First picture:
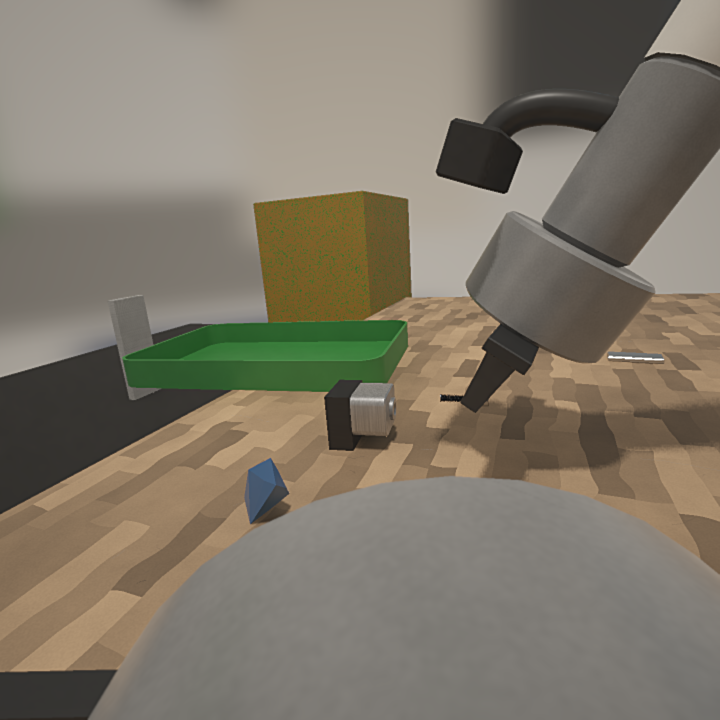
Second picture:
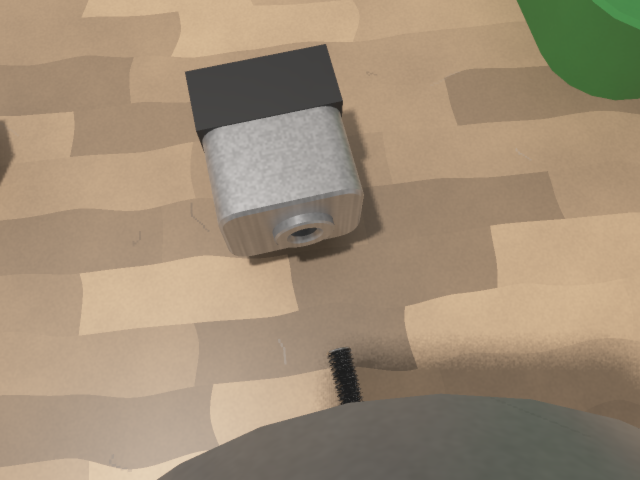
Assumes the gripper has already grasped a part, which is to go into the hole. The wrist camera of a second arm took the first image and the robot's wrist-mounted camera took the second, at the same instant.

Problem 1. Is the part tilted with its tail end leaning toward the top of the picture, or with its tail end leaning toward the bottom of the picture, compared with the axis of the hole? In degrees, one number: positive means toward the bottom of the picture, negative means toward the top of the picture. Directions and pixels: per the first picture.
1
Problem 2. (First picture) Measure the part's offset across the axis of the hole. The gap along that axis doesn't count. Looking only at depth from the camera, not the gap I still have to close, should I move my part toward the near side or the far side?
Toward the far side.
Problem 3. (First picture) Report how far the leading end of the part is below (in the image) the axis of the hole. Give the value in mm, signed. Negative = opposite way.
-7
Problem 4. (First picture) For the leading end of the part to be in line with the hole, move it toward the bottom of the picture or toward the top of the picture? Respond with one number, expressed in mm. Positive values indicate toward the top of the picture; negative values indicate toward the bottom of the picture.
-7
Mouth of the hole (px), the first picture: (395, 408)
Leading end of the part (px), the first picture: (440, 397)
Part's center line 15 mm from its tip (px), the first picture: (466, 398)
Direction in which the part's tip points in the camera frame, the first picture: [-0.97, -0.02, 0.25]
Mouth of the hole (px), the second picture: (305, 235)
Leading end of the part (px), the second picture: (338, 349)
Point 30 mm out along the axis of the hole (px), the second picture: (339, 372)
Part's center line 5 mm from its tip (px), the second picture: (345, 376)
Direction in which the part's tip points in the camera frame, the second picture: [-0.23, -0.92, 0.33]
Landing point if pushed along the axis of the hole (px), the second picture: (306, 221)
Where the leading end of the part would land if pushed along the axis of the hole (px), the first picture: (394, 396)
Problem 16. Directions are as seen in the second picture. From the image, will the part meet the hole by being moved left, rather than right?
Yes
